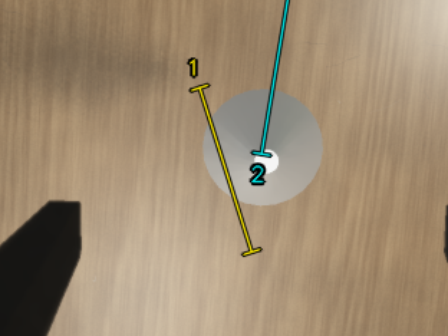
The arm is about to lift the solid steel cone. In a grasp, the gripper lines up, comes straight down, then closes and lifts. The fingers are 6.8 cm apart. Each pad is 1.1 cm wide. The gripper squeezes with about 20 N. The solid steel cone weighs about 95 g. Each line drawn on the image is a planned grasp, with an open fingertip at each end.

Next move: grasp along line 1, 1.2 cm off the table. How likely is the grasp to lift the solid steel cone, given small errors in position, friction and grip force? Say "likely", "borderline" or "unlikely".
unlikely
